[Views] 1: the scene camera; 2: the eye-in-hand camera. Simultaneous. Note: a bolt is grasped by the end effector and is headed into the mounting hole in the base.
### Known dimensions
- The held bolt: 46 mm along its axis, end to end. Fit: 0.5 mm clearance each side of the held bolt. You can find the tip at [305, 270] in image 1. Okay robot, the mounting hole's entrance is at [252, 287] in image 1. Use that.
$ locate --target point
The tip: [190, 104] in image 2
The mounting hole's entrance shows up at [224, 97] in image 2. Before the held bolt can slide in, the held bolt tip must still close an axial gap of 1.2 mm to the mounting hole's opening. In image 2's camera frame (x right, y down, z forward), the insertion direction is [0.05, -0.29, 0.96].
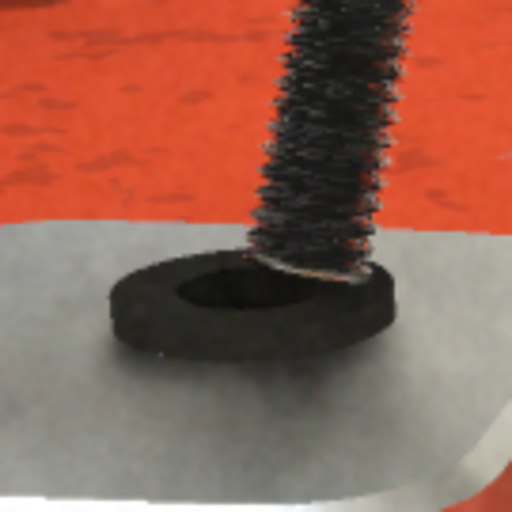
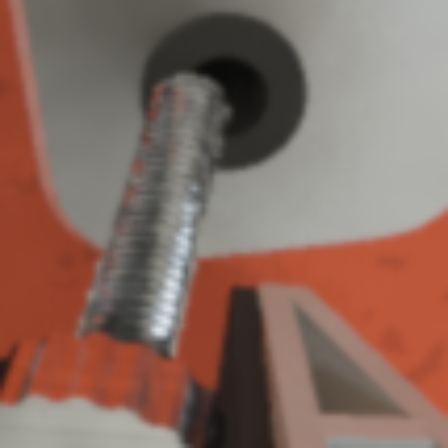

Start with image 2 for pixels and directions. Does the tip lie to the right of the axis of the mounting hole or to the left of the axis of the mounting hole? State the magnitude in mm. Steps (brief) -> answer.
Tip at [190, 104], mounting hole at [224, 97]
Gap along the axis ≈ 1.2 mm
Pushed straight in, it lands at [190, 100]
Its miss has a component of 33.7 px to the left
Scale that way ≈ 9.97 px/mm
Offset = 33.7 / 9.97 = 3.4 mm
=> Left, 3.4 mm

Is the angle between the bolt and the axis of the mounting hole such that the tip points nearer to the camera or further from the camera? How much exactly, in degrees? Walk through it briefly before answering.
Tip at [190, 104]
30 mm back along its center line: [131, 322]
If it were straight, that would be at [195, 253]
The difference has a component of 74.4 px further from the camera
At about 10.65 px/mm, that's 74.4 / 10.65 = 7.0 mm
Its back end leans asin(7.0 / 30) = 13° that way, so its tip points nearer to the camera
=> Nearer, 13°
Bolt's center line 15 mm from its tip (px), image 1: [350, 23]
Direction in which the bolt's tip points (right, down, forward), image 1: [-0.22, 0.95, 0.21]
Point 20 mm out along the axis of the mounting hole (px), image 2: [233, 185]
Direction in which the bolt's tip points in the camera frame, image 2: [0.21, -0.51, 0.83]
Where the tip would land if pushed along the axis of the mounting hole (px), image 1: [306, 290]

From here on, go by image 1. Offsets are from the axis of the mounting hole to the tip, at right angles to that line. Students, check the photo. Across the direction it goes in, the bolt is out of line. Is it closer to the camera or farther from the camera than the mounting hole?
Closer
